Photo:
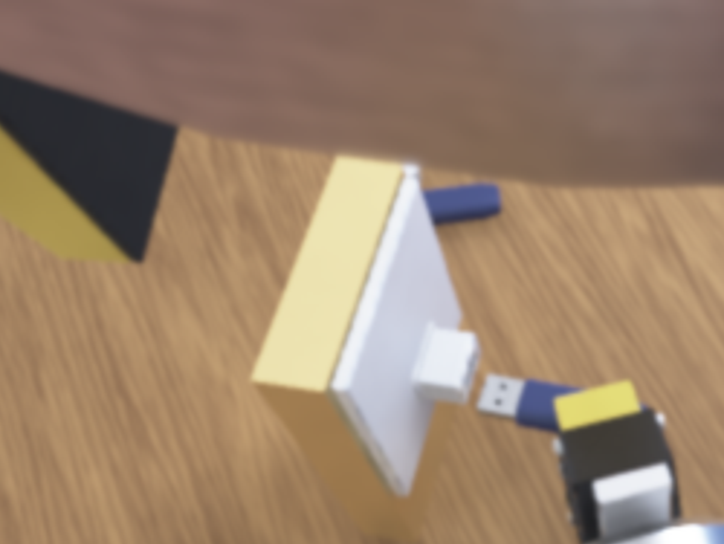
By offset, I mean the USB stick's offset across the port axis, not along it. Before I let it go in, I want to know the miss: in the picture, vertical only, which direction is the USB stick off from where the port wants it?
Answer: Down
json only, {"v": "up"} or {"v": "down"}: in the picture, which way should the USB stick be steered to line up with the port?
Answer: {"v": "up"}
